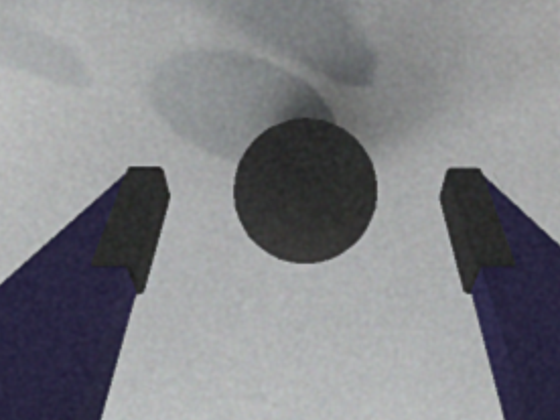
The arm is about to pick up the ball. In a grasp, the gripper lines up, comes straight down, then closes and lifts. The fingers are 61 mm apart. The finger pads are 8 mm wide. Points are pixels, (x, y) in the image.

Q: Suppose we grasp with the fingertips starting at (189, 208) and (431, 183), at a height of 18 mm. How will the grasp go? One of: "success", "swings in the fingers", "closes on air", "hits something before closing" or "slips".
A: success
